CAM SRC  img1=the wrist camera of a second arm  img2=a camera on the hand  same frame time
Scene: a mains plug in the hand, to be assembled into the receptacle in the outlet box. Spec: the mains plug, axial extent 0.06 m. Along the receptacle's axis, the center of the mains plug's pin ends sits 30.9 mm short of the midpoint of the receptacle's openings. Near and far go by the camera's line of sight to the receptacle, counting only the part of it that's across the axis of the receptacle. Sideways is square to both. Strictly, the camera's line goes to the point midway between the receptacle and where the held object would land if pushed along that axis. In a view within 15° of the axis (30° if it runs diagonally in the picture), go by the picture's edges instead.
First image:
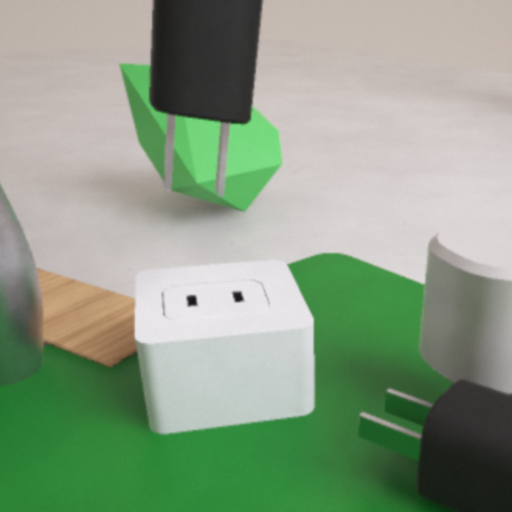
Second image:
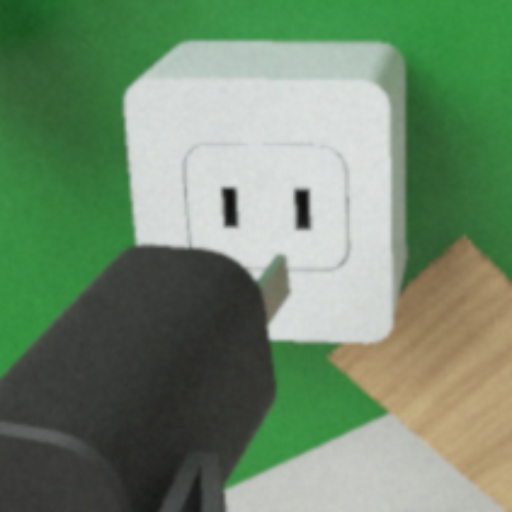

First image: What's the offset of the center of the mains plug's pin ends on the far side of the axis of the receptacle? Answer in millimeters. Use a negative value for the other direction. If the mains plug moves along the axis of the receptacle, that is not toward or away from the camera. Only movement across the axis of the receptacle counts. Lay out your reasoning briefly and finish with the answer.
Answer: The first image: tip at (193, 191), receptacle at (215, 298)
The second image: tip at (244, 268), receptacle at (266, 208)
Let g be the gap along the axis, d the offset away from the first image's camera, and s the offset to the right in the first image
s ≈ -3.0 mm
In the first image it looks 26.9 mm out along the axis: 0.91 g + 0.42 d = 26.9
In the second image it looks 9.2 mm out along the axis: 0.41 g + 0.81 d + 0.41 s = 9.2
Solving: g = 30.8 mm, d = -2.7 mm
=> -2.7

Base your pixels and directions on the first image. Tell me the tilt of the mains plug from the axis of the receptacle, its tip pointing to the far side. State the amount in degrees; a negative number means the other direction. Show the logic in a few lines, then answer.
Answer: If it were straight, the mains plug would be seen about 74° from end-on
It's seen about 79° from end-on
Its rear end leans 79 - 74 = 5° to the far side, so its tip points to the near side
=> -5

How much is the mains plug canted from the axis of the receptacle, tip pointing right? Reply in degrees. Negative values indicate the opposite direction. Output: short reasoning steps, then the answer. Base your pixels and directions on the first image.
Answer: Tip at (193, 191)
30 mm back along its center line: (202, 60)
If it were straight, that would be at (180, 59)
The difference has a component of 22.1 px right
At about 4.46 px/mm, that's 22.1 / 4.46 = 5.0 mm
Its rear end leans asin(5.0 / 30) = 10° that way, so its tip points left
=> -10
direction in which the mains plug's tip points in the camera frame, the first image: [-0.16, 0.90, 0.41]
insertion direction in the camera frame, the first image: [-0.02, 0.85, 0.52]
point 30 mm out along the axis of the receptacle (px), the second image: (226, 282)
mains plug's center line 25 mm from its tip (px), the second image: (173, 360)
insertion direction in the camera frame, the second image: [-0.01, -0.36, 0.93]
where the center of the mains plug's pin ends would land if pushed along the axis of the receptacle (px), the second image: (283, 194)
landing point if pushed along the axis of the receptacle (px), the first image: (204, 303)

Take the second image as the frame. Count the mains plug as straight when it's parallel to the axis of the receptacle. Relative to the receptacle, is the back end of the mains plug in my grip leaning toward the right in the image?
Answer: No

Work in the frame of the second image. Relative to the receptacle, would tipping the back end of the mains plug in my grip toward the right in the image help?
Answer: Yes
